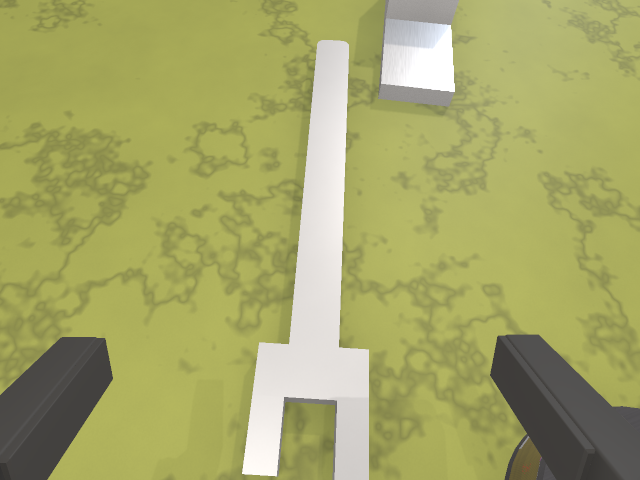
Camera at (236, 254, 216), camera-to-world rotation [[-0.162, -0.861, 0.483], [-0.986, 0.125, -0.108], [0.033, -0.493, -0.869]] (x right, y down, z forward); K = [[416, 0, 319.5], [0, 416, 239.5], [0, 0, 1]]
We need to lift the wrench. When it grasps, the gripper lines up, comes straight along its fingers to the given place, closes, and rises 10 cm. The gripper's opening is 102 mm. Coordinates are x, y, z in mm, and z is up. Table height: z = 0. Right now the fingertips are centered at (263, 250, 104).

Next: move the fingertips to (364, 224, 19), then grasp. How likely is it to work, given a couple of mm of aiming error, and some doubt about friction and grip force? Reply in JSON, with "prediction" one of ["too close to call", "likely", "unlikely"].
{"prediction": "too close to call"}

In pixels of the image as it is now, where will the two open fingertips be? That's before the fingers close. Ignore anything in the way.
(234, 210) and (413, 211)

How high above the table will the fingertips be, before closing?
19 mm

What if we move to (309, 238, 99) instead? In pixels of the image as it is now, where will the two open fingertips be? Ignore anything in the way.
(163, 216) and (469, 217)

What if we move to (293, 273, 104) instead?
(35, 268) and (383, 268)

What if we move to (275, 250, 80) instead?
(143, 340) and (451, 338)

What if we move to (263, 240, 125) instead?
(114, 327) and (568, 325)

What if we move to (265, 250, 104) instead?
(110, 350) and (490, 348)

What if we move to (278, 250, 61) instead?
(160, 345) and (434, 343)

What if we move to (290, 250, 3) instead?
(195, 354) and (396, 353)

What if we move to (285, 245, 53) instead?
(179, 333) and (435, 331)
